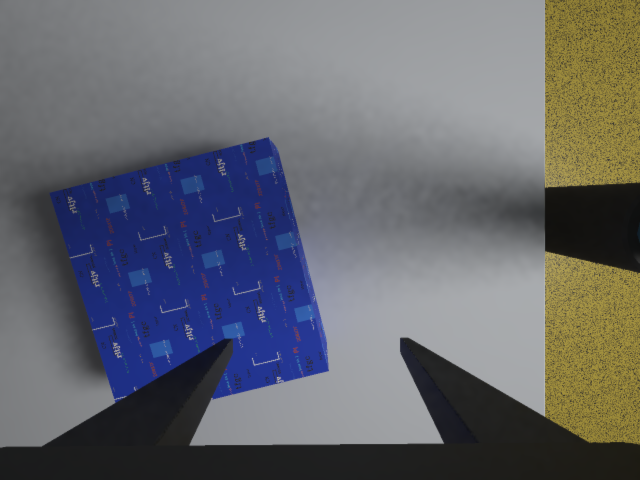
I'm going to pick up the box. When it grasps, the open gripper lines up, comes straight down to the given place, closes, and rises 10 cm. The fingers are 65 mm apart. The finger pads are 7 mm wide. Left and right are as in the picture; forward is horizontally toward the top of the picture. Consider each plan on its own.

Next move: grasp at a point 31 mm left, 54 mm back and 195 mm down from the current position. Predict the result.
A finger hits the box on the way in.

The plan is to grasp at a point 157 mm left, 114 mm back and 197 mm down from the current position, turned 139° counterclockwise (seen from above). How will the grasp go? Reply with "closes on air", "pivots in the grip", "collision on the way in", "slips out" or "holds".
slips out
